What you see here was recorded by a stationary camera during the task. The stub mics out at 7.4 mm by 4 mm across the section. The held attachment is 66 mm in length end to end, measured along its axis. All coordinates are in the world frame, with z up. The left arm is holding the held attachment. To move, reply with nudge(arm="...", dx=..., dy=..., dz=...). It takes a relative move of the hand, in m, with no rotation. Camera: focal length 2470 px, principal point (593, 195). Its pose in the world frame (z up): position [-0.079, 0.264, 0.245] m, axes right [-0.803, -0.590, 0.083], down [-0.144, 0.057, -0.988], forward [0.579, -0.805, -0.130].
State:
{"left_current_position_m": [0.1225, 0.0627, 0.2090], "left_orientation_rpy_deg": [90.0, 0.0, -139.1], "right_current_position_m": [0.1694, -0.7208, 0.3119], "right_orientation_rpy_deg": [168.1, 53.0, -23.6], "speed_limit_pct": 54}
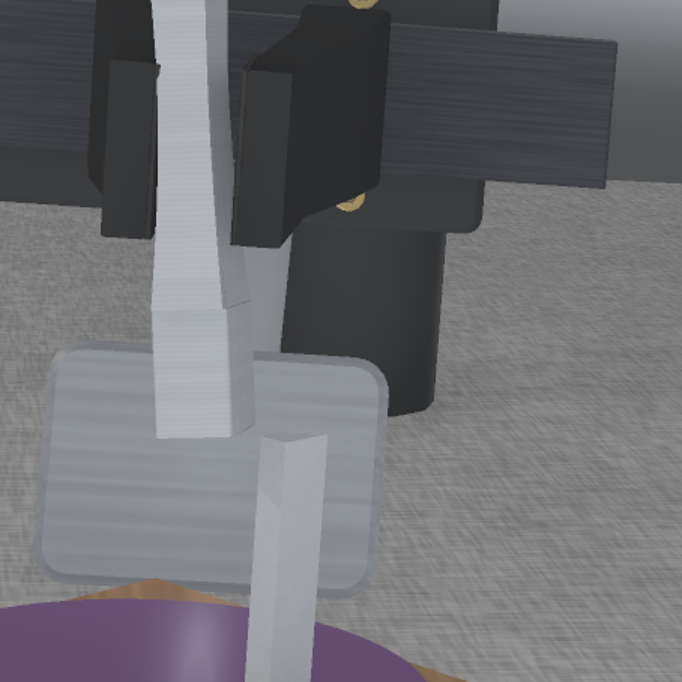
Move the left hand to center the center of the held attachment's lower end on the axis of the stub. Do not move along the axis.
nudge(arm="left", dx=-0.0033, dy=-0.0115, dz=0.0000)

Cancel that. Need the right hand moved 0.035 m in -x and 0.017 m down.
nudge(arm="right", dx=-0.0350, dy=0.0000, dz=-0.0170)
